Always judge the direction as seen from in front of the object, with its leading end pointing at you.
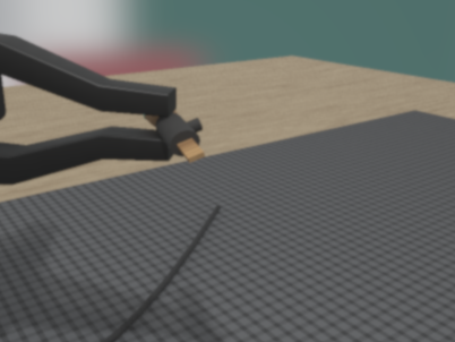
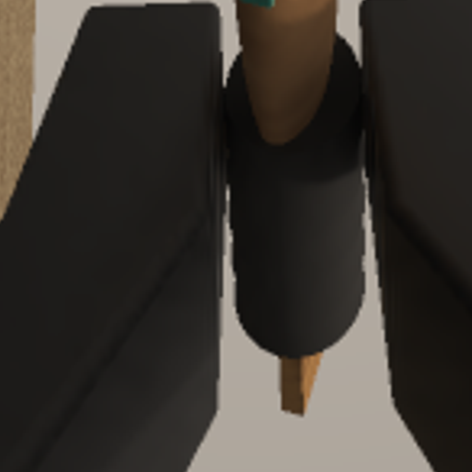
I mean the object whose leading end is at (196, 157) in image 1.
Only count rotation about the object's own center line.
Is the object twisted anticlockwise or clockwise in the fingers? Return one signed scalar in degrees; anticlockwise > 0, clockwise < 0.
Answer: +18
